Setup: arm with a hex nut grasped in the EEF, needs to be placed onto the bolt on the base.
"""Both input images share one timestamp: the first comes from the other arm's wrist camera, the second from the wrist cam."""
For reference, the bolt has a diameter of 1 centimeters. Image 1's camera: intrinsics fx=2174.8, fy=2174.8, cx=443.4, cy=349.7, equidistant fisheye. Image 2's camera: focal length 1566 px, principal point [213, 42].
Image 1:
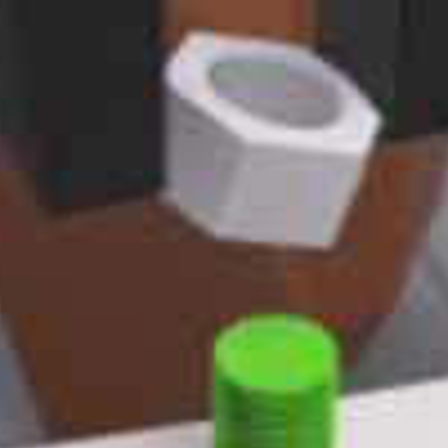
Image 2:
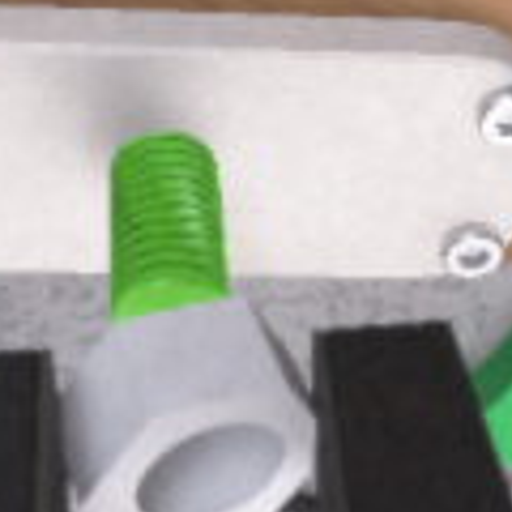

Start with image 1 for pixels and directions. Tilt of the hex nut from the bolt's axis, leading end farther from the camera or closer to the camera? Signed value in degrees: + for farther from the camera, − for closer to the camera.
-5

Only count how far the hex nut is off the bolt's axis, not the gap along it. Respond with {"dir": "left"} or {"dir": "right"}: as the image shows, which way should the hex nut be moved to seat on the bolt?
{"dir": "right"}

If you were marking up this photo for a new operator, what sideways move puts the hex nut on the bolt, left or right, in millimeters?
Right, 2.7 mm

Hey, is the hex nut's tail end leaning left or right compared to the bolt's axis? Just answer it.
right

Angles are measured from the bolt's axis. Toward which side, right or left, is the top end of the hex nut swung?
right

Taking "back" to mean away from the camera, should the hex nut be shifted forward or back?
forward

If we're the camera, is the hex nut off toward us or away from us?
away from us
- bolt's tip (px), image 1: [275, 351]
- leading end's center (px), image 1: [243, 186]
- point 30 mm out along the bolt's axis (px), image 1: [285, 14]
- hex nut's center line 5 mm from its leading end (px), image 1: [262, 131]
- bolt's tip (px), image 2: [171, 321]
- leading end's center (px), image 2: [171, 379]
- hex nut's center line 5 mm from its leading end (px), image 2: [194, 434]
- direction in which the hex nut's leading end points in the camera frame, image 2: [-0.33, -0.61, 0.71]
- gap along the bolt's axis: 11.1 mm
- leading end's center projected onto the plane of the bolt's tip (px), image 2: [166, 264]
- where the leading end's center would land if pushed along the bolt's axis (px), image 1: [242, 300]

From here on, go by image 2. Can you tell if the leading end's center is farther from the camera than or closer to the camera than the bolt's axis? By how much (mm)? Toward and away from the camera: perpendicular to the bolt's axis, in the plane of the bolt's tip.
closer, 6.9 mm

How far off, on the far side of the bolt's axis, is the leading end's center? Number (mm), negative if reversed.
-6.9
